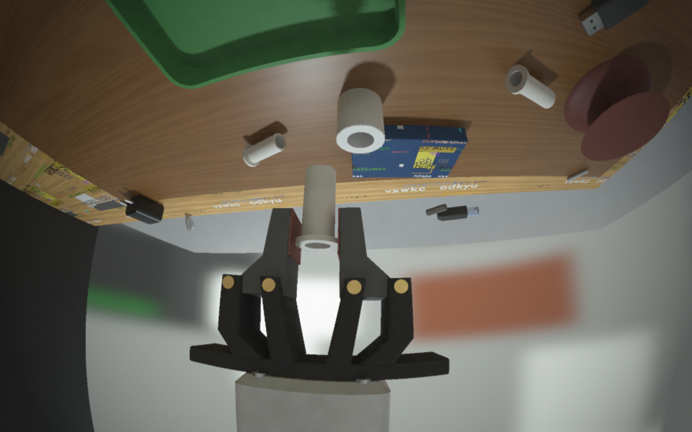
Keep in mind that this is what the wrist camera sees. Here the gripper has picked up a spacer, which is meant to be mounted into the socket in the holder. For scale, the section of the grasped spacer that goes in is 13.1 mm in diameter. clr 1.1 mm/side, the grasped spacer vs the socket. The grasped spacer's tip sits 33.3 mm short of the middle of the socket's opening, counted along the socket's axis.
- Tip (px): (320, 172)
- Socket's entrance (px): (360, 140)
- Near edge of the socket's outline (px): (361, 132)
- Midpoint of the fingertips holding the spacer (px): (318, 217)
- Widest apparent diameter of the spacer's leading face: 30 px
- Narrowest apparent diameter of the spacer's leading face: 15 px
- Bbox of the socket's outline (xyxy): [347, 132, 374, 148]
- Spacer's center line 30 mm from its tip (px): (317, 240)
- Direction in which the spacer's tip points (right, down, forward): [0.01, -0.94, 0.35]
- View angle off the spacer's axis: 61°
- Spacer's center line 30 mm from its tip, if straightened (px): (317, 240)
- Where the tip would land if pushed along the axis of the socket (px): (324, 114)
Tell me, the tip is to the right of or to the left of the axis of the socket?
Left
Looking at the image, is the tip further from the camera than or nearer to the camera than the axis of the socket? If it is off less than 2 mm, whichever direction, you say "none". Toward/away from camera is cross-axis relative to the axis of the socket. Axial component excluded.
Nearer
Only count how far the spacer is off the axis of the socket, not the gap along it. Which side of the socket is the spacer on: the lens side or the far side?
the lens side
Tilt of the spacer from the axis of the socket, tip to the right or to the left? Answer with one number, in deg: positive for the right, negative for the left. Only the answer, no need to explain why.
0
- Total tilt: 0°
